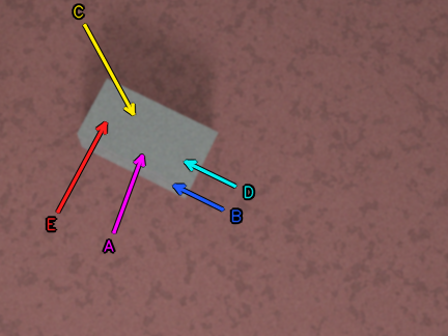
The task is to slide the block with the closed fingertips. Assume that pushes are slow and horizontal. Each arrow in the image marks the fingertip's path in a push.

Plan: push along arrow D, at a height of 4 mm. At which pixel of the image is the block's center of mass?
(147, 140)

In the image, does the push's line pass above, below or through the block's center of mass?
Through it

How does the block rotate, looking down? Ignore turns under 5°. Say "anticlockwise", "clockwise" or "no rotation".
no rotation
